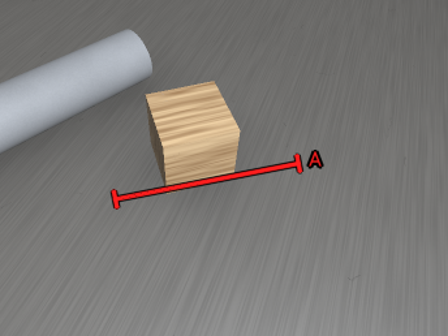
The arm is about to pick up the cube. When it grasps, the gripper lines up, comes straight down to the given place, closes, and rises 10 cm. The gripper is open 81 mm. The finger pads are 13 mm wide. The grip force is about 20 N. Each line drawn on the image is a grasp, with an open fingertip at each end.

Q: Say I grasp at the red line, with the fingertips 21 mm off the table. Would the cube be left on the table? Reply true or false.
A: true
